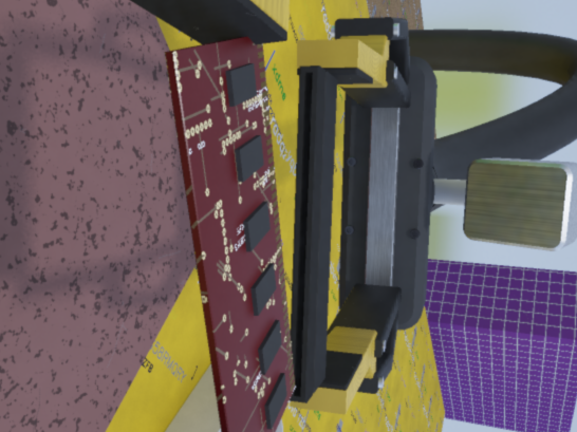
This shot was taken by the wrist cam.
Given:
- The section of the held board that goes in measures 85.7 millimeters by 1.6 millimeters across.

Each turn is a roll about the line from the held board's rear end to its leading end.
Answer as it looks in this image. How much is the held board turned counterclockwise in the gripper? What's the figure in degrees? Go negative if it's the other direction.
0
